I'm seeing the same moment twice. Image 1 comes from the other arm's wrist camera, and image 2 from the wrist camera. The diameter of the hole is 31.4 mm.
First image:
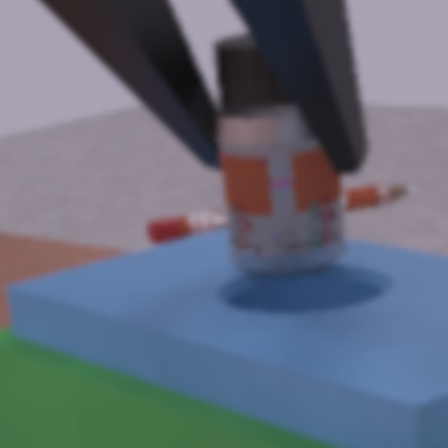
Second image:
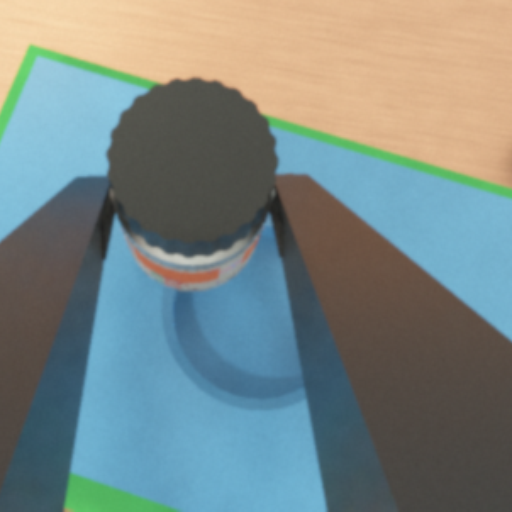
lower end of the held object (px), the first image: (288, 262)
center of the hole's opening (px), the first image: (304, 287)
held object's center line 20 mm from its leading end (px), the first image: (281, 170)
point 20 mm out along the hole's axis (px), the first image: (298, 189)
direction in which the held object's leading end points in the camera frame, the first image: [0.11, 0.92, 0.37]
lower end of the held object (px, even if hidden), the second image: (192, 226)
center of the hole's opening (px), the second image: (259, 307)
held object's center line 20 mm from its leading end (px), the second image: (192, 202)
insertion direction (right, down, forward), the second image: [-0.02, 0.37, 0.93]
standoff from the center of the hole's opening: 0.5 mm
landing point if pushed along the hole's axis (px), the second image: (192, 227)
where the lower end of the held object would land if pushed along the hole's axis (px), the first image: (288, 265)
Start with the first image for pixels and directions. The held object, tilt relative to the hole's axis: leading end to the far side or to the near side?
far side
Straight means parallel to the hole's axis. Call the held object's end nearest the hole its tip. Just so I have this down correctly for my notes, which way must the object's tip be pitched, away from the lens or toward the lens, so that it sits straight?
Toward
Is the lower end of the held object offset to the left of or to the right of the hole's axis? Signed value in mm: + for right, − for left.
-2.9
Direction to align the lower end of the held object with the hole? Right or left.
right
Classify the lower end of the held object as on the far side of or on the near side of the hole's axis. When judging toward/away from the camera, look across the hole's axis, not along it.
far side
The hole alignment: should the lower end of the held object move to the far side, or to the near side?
near side
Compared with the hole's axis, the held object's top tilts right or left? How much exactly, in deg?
1° left
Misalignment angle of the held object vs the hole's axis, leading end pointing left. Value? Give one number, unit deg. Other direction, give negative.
-1
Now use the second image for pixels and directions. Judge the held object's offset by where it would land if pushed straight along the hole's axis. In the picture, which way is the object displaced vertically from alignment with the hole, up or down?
Up
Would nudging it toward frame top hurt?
Yes
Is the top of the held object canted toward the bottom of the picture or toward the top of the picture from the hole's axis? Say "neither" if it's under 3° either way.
neither
